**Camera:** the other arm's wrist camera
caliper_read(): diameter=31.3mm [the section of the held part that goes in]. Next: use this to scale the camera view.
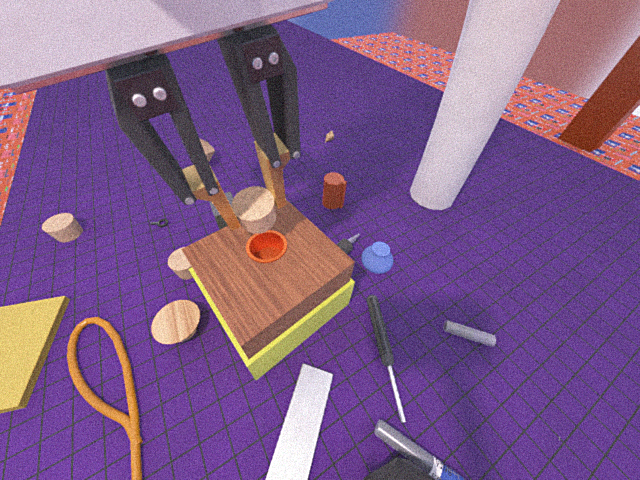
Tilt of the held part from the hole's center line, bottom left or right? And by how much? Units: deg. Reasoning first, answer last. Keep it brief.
Bottom at (259, 219)
20 mm back along its center line: (253, 205)
If it were straight, that would be at (255, 201)
The difference has a component of 2.4 px left
At about 1.28 px/mm, that's 2.4 / 1.28 = 1.9 mm
Its back end leans asin(1.9 / 20) = 5° that way, so its bottom points right
Answer: Right, 5°
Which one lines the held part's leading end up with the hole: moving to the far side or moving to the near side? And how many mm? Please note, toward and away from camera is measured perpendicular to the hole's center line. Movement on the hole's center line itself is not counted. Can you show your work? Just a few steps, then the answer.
Bottom at (259, 219), hole at (266, 245)
Gap along the axis ≈ 28.0 mm
Pushed straight in, it lands at (262, 239)
Its miss has a component of 6.2 px to the far side
Scale that way ≈ 0.83 px/mm
Offset = 6.2 / 0.83 = 7.5 mm
Answer: Near side, 7.5 mm
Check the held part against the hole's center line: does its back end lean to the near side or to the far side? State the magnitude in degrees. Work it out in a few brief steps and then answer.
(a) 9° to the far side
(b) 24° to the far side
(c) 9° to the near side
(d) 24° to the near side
If it were straight, the held part would be seen about 45° from end-on
It's seen about 36° from end-on
Its back end leans 45 - 36 = 9° to the near side, so its bottom points to the far side
Answer: c
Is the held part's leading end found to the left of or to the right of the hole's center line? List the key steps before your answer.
Bottom at (259, 219), hole at (266, 245)
Gap along the axis ≈ 28.0 mm
Pushed straight in, it lands at (262, 239)
Its miss has a component of 2.7 px left
Scale that way ≈ 1.09 px/mm
Offset = 2.7 / 1.09 = 2.5 mm
Answer: Left
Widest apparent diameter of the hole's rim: 35 px
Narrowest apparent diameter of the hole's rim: 27 px
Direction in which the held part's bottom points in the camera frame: [0.02, 0.51, 0.86]
